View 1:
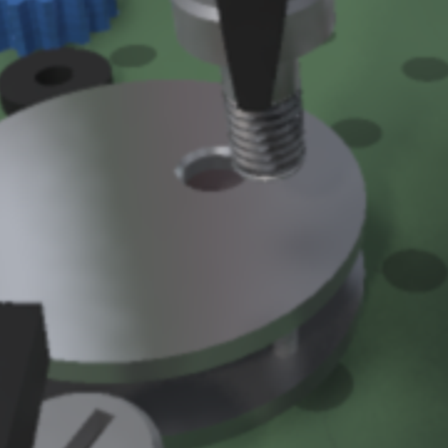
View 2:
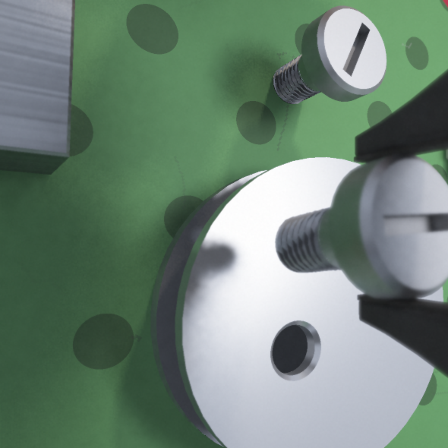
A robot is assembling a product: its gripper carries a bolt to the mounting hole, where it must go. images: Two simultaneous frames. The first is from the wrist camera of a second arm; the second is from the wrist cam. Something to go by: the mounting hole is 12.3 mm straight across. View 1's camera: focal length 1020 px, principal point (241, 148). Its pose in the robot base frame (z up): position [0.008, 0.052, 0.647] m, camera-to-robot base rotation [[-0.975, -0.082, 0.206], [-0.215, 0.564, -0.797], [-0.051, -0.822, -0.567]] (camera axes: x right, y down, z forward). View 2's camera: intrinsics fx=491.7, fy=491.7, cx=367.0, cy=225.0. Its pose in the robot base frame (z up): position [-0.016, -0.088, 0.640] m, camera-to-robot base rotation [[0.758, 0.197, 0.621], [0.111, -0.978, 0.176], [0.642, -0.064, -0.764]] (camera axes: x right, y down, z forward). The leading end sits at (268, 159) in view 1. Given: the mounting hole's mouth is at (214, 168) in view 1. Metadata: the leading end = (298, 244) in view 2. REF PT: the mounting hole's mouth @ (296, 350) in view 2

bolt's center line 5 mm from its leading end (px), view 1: (266, 134)
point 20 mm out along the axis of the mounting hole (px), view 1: (206, 77)
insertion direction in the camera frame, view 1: [0.05, 0.82, 0.57]
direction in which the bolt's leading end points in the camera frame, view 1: [0.09, 0.78, 0.62]
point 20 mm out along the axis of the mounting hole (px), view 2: (346, 362)
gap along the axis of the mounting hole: 19.9 mm
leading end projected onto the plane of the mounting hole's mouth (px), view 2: (252, 247)
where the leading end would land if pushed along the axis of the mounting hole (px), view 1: (273, 255)
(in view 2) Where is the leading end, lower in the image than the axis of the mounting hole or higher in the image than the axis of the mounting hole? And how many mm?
higher, 23.2 mm
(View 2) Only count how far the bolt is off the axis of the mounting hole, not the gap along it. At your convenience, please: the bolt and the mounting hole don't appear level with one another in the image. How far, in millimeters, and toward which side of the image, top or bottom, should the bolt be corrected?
Toward the bottom, 23.2 mm
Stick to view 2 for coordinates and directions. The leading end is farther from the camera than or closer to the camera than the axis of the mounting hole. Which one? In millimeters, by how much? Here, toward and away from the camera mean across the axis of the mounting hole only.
closer, 15.6 mm
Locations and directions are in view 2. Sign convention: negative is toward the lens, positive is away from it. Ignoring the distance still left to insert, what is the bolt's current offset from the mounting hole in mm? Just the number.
-15.6
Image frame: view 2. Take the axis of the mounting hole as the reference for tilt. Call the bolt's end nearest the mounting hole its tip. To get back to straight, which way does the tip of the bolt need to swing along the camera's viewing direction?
Away from the camera
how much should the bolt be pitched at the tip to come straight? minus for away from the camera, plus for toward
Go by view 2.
-2°
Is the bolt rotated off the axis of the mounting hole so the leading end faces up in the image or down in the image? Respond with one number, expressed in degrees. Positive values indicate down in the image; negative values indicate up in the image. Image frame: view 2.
4
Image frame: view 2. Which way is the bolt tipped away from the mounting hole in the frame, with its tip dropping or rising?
dropping
